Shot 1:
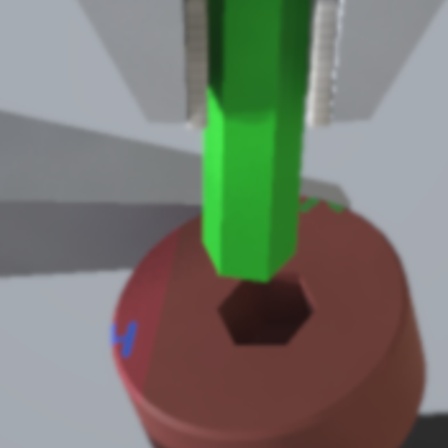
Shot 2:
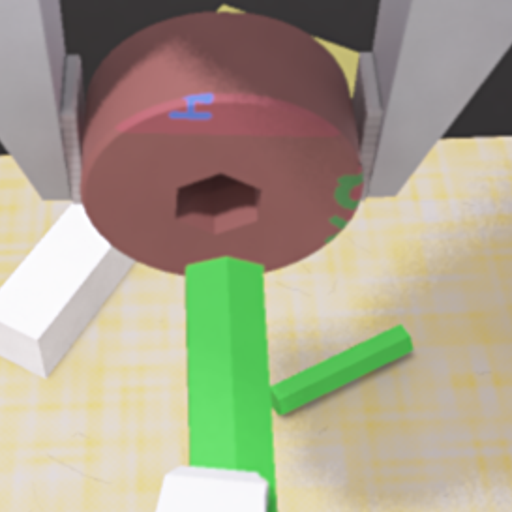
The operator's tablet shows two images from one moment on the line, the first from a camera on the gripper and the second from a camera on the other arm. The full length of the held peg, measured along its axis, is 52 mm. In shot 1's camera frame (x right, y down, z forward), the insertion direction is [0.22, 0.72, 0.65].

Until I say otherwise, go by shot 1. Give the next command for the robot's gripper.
Swing the held peg's rear end 13.0° left and 4.0° to the far side, pivoting on its tip. Then push it straight in.
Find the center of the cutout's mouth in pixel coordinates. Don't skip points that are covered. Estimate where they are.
(266, 308)
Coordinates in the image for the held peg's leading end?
(249, 247)
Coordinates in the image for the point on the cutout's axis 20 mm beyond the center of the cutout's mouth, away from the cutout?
(231, 202)
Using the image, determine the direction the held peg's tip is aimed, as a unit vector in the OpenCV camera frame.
[-0.02, 0.73, 0.68]
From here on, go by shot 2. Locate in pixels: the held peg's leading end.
(223, 274)
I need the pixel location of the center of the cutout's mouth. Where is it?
(217, 204)
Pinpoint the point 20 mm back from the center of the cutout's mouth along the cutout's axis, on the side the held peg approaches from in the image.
(222, 330)
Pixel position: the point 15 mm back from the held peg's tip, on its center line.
(228, 388)
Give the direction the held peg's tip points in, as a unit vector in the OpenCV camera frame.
[-0.03, -0.87, 0.49]
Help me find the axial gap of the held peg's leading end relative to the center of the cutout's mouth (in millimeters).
11.4
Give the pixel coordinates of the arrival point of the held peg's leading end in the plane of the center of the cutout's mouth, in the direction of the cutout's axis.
(220, 205)
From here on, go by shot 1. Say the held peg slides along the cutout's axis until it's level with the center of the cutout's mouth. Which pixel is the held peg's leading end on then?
(268, 305)
